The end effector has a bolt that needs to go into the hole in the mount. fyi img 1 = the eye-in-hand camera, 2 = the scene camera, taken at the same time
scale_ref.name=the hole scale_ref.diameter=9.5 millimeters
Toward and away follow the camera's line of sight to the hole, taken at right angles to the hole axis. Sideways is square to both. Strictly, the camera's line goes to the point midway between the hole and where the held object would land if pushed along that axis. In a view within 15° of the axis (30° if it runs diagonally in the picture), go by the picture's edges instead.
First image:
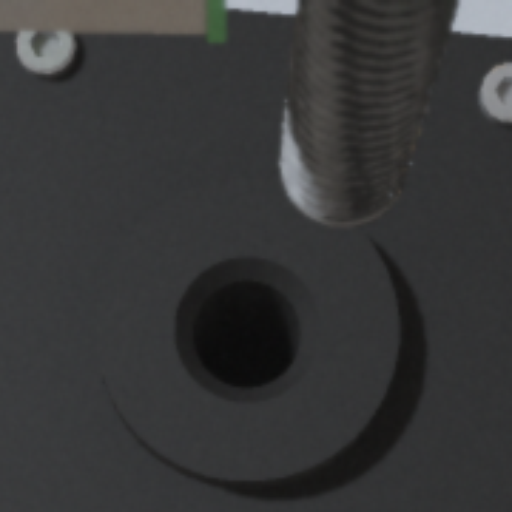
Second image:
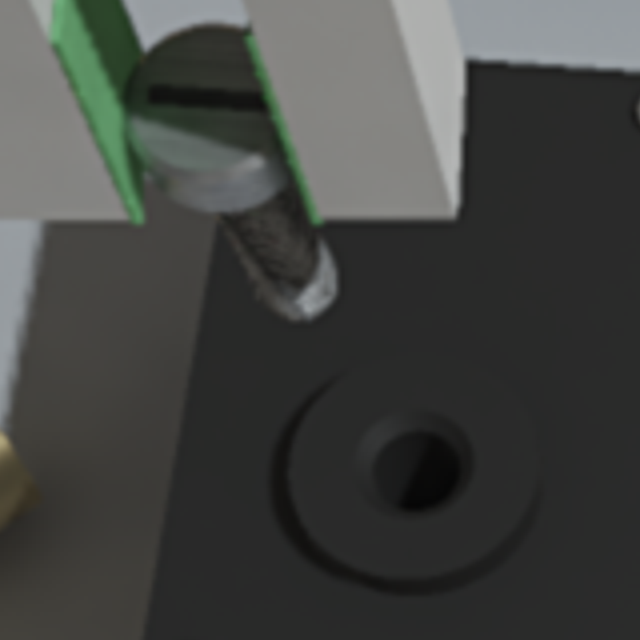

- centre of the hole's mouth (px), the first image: (247, 329)
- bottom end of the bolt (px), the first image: (343, 169)
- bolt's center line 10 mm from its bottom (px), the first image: (358, 91)
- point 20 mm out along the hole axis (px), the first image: (253, 264)
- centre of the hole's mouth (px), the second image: (414, 464)
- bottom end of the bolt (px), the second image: (297, 283)
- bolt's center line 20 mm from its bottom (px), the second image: (255, 197)
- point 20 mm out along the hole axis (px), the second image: (383, 377)
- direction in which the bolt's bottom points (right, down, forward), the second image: [0.01, 0.26, 0.97]
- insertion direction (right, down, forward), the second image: [0.01, 0.35, 0.94]
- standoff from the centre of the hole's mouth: 40.2 mm
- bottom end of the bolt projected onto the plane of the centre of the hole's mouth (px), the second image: (366, 466)
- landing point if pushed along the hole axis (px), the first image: (304, 328)
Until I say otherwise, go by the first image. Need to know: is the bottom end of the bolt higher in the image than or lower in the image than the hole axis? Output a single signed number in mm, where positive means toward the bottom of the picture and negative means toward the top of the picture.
-0.1
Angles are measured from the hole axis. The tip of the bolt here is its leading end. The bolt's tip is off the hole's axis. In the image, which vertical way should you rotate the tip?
Up
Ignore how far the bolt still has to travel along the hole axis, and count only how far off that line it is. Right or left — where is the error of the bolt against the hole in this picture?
Right
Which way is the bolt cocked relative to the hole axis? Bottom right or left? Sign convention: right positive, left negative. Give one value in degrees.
0
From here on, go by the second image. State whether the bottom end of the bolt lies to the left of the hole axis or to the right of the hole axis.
left
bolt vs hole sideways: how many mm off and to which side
4.7 mm, left
